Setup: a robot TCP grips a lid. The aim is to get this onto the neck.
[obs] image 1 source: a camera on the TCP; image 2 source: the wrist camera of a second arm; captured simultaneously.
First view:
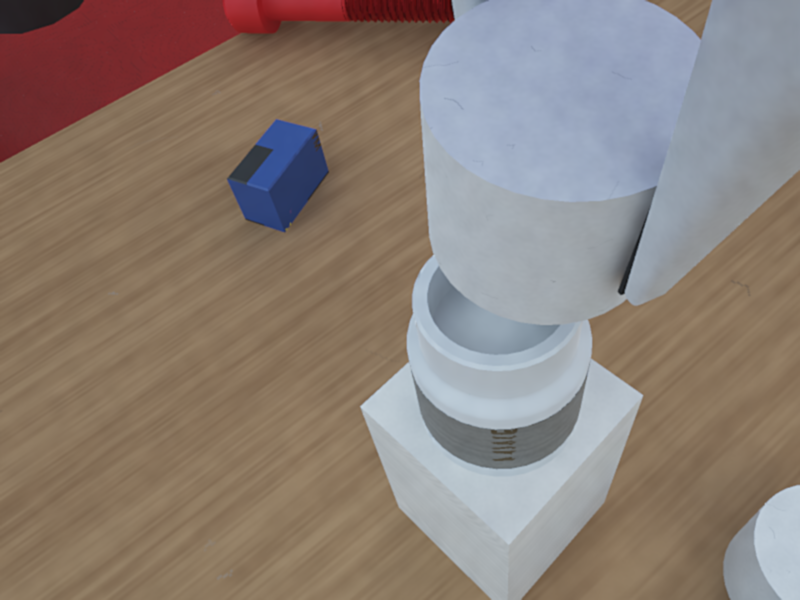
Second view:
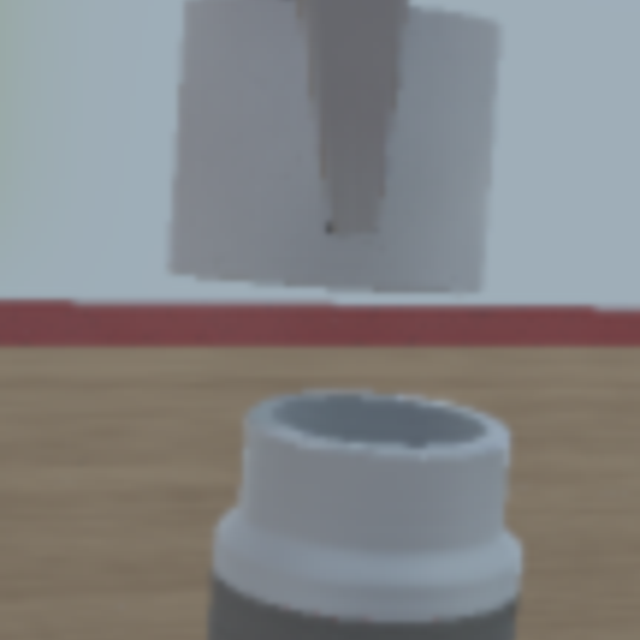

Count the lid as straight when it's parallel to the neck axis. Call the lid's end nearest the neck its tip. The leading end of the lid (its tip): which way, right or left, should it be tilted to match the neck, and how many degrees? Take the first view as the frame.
Right, 3°
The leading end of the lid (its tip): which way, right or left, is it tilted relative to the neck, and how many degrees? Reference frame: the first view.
Left, 3°
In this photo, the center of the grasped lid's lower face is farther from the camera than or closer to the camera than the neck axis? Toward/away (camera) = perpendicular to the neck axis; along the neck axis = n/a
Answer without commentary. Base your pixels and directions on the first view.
Farther
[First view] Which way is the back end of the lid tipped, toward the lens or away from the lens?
Toward the lens
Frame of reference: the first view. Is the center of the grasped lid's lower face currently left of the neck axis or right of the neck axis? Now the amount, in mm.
6.1 mm right
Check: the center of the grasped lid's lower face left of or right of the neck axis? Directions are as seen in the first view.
Right
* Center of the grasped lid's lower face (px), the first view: x=541, y=225
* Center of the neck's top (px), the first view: x=497, y=293
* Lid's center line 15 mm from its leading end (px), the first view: x=554, y=153
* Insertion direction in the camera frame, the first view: [0.12, 0.57, 0.81]
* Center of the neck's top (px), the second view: x=380, y=420
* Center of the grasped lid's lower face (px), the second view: x=326, y=281
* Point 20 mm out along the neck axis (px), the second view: x=397, y=221
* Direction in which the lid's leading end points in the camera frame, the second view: [-0.07, 1.00, 0.04]
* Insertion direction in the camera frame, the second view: [-0.10, 0.98, 0.15]
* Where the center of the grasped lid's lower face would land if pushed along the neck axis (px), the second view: x=315, y=414
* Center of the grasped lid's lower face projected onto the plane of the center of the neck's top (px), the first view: x=537, y=282
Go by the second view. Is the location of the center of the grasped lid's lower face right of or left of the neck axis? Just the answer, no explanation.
Left
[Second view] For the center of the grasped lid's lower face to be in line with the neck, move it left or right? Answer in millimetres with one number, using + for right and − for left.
6.5
